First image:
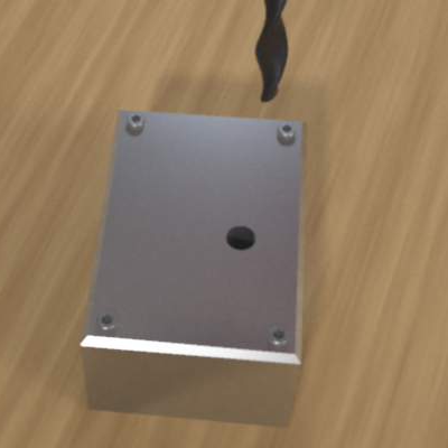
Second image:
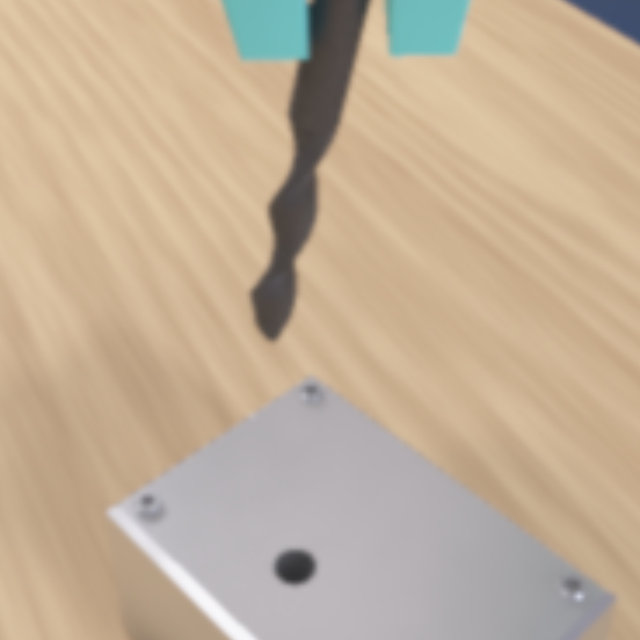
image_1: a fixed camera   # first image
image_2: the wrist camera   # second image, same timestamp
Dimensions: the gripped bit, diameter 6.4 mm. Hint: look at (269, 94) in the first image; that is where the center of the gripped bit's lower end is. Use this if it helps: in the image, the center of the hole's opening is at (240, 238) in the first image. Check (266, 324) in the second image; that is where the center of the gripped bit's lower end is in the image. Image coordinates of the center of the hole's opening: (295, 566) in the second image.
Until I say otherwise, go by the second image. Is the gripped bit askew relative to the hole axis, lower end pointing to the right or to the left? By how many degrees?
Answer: 10 deg left
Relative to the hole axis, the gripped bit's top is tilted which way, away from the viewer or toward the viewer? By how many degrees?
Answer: 7 deg toward
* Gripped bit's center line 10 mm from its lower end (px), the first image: (271, 50)
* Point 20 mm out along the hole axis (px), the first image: (246, 186)
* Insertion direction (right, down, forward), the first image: [0.04, 0.56, 0.83]
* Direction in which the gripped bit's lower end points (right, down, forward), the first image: [0.07, 0.72, 0.69]
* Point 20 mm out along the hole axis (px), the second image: (294, 485)
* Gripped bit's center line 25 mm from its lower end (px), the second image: (296, 191)
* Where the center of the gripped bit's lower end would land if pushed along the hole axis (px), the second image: (273, 566)
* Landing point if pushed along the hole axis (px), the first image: (251, 247)
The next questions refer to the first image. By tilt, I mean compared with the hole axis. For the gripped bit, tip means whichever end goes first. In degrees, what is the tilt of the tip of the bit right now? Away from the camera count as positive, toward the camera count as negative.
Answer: -12°
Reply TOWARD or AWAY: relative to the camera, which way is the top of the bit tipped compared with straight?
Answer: AWAY
